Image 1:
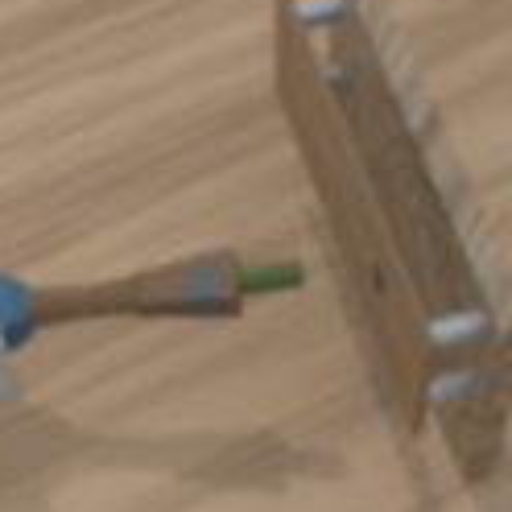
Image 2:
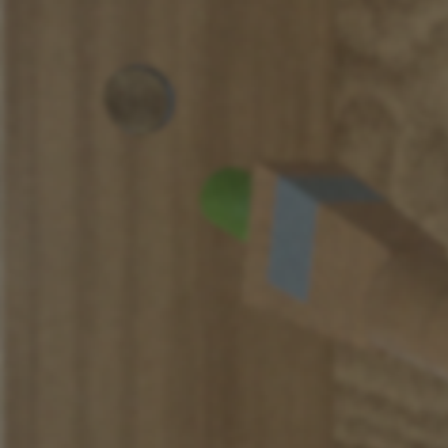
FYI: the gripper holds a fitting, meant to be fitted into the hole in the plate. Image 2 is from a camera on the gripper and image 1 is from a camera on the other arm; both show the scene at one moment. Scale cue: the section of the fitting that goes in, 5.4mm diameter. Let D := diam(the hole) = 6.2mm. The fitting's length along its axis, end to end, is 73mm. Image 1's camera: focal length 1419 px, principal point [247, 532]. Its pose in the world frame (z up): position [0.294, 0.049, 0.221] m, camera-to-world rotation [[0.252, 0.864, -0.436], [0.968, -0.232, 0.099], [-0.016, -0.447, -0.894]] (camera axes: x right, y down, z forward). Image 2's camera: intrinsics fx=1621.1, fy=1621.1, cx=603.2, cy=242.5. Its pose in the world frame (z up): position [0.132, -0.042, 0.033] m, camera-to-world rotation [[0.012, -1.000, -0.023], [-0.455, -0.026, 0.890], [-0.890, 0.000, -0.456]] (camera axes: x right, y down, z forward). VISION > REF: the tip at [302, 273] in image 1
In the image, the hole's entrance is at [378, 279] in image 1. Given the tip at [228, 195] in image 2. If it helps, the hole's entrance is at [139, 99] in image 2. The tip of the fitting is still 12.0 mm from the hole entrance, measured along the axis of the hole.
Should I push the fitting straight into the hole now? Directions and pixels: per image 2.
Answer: Not yet. Swing the fitting's tail end 9° left and 15° toward the top of the picture, pivoting on its tip. Shift the fitting 5.2 mm left and 9.1 mm toward the top of the picture. Then slide it straight in.
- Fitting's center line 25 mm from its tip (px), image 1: [176, 289]
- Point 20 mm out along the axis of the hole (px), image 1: [276, 304]
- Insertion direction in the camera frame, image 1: [0.96, -0.25, 0.11]
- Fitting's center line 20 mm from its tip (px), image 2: [331, 254]
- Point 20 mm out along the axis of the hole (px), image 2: [189, 80]
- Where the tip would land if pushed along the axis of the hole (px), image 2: [196, 199]
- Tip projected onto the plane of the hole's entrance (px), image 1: [361, 258]
